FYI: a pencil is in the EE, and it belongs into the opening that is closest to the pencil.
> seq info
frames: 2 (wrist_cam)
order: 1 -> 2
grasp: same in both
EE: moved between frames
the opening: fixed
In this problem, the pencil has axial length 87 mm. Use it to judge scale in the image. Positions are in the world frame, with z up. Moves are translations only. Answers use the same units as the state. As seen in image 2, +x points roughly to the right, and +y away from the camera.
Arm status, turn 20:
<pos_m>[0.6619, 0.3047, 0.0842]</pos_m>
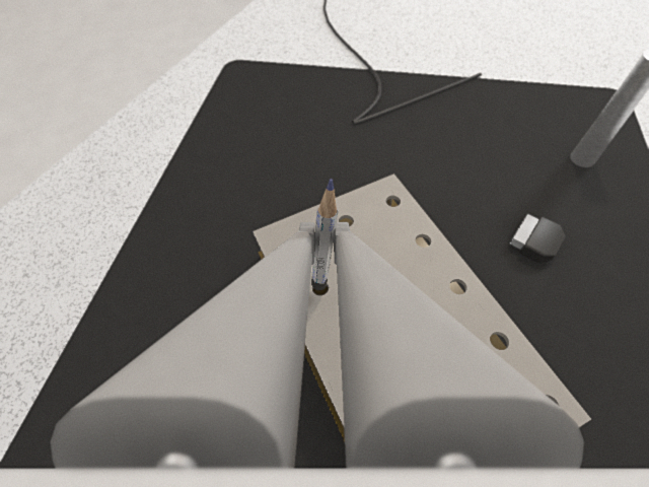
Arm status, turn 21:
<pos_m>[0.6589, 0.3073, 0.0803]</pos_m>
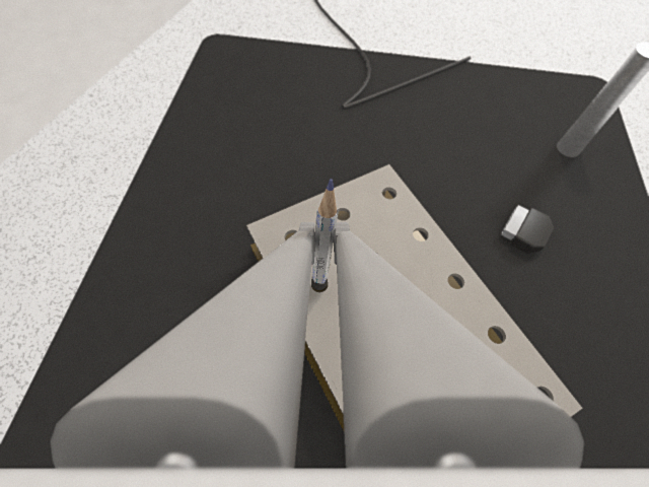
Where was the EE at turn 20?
[0.6619, 0.3047, 0.0842]
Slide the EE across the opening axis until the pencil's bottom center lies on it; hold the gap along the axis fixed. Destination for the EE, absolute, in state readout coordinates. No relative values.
[0.6592, 0.3082, 0.0803]
